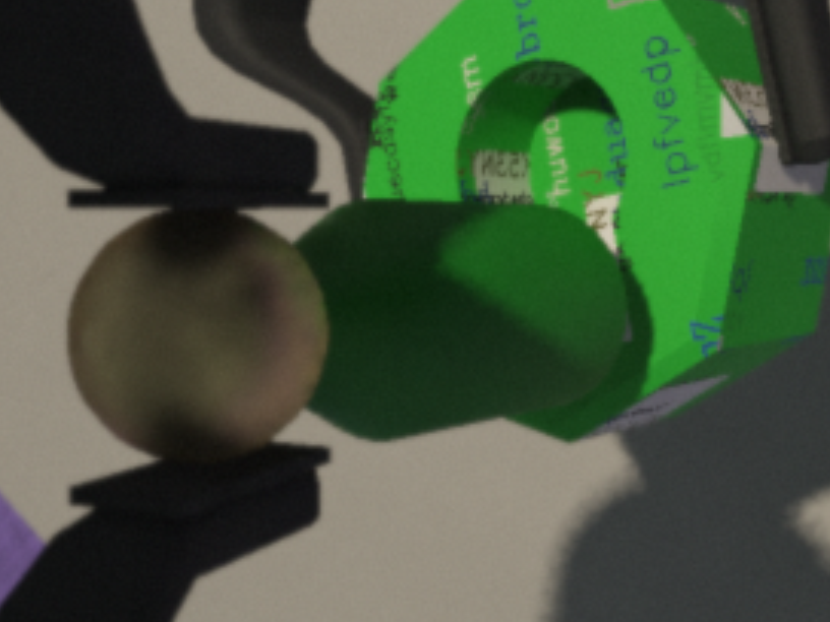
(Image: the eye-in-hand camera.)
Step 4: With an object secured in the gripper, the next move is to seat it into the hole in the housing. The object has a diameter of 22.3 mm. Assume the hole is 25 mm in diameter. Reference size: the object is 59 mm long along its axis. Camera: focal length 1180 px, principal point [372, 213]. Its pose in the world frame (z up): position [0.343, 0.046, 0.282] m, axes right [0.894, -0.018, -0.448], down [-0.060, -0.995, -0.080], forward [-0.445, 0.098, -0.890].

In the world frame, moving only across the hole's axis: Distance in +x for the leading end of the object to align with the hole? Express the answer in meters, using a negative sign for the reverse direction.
-0.007
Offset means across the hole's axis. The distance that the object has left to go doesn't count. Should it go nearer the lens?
No
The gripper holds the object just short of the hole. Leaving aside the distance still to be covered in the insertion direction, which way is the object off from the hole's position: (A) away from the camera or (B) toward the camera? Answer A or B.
B
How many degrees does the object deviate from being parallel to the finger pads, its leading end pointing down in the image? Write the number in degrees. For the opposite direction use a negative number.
1
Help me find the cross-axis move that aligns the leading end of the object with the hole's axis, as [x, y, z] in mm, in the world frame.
[-6.7, 17.0, -0.8]
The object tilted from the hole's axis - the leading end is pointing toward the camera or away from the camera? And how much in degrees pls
3° away
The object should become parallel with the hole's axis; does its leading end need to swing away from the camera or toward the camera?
toward
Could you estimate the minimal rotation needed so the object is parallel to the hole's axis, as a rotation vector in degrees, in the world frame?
[1, -3, 0]
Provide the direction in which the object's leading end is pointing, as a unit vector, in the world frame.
[0.23, 0.05, -0.97]
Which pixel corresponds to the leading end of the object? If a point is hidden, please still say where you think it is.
[537, 305]
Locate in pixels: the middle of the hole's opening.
[536, 161]
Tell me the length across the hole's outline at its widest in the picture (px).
205
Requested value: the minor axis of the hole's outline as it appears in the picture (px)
170
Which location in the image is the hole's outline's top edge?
[534, 59]
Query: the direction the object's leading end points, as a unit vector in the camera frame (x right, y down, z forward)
[0.64, 0.02, 0.77]
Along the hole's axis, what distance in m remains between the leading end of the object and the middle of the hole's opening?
0.011 m
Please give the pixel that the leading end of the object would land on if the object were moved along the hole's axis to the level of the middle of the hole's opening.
[592, 299]
